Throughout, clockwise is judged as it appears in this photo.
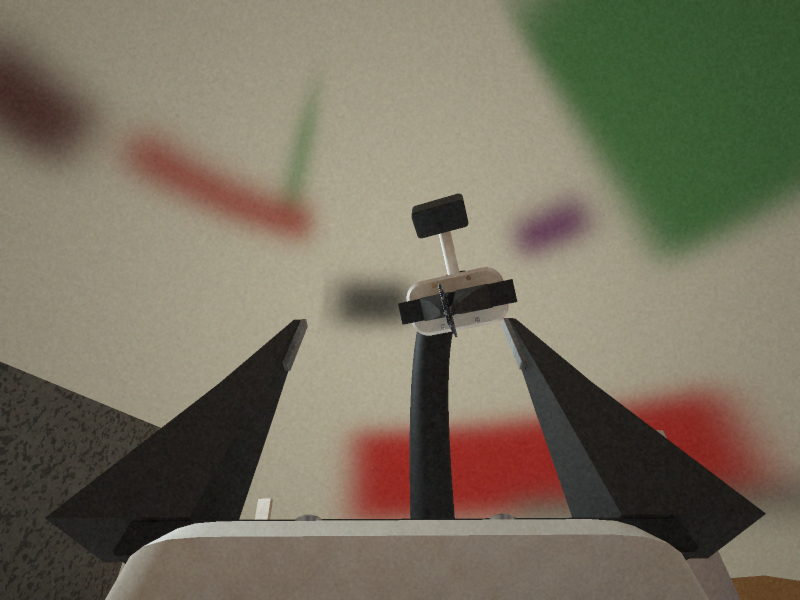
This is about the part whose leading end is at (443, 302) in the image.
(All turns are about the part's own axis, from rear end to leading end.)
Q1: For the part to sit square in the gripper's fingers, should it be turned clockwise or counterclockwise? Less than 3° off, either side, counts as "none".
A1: Clockwise
